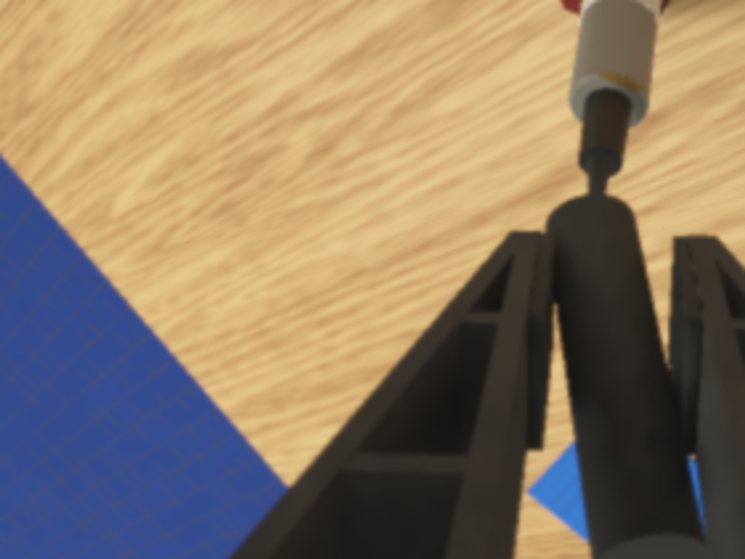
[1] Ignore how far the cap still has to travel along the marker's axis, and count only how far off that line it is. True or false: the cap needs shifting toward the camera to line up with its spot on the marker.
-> False

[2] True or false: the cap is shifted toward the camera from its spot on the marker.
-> True

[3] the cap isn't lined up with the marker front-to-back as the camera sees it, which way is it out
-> forward, toward the camera

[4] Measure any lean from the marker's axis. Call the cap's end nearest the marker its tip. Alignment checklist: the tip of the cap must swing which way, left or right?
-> right

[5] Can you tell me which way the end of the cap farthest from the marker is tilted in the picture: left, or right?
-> Right

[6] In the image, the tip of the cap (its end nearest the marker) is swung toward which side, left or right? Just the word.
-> left

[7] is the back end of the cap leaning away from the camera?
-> no

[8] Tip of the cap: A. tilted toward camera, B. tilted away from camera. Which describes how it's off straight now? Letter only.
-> B
